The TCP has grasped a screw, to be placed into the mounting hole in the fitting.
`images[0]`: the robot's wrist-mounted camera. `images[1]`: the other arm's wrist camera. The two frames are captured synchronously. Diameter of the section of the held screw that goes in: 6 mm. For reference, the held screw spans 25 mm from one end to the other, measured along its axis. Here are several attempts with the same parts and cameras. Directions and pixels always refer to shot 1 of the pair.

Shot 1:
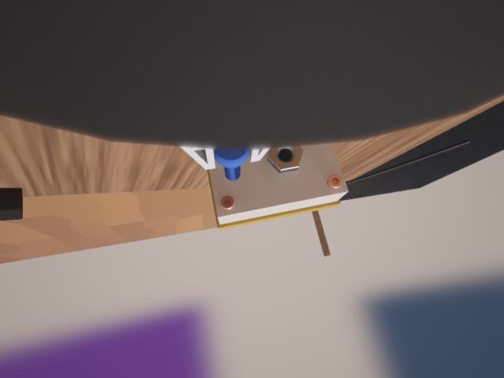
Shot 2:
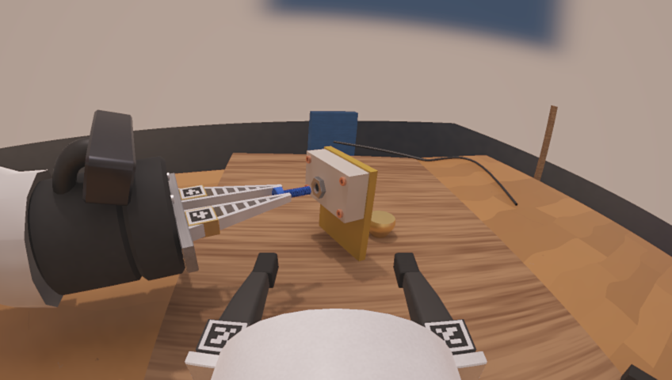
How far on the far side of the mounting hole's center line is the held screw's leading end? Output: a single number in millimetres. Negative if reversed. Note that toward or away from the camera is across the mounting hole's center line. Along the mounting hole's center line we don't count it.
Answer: -22.1
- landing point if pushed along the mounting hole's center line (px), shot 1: (233, 190)
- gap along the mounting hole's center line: 21.3 mm

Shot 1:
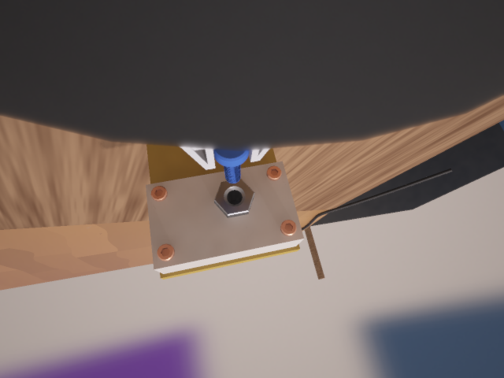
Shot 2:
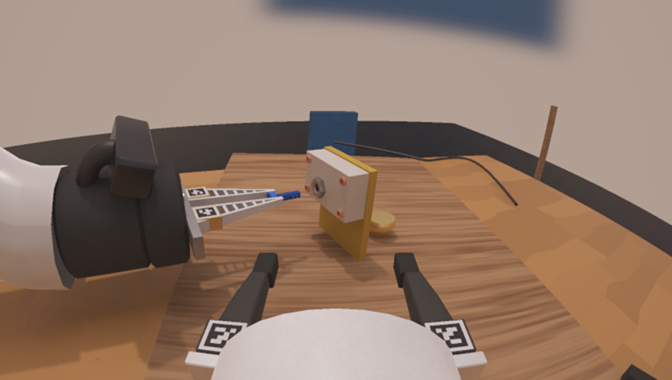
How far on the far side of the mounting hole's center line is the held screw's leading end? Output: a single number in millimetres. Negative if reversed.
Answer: 2.5
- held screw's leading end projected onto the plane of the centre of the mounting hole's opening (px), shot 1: (233, 190)
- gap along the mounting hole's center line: 14.7 mm

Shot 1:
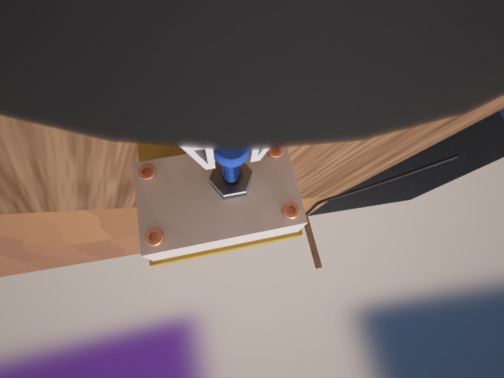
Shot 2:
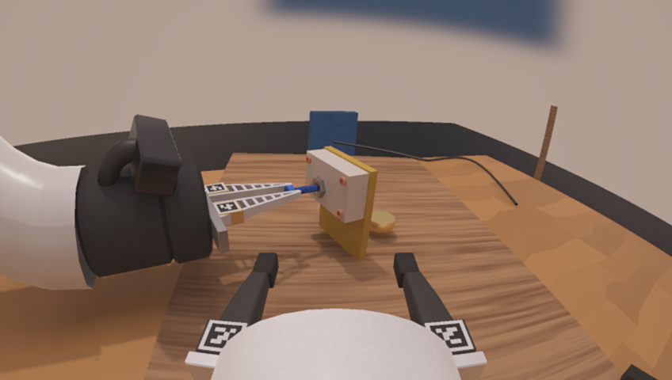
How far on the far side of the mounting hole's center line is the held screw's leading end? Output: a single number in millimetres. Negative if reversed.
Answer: 0.0
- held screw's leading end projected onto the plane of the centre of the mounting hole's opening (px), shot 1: (231, 175)
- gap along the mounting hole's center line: 0.2 mm

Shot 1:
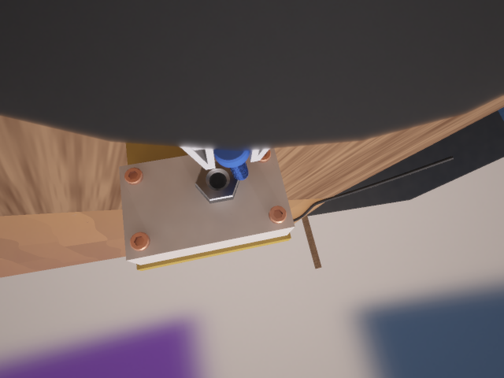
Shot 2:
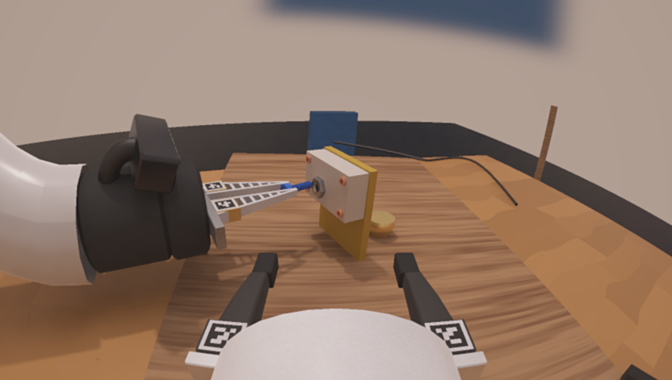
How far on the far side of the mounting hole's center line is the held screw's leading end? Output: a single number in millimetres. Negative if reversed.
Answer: 2.0
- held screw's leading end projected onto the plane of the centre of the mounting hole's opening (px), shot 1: (241, 173)
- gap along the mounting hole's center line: 0.6 mm
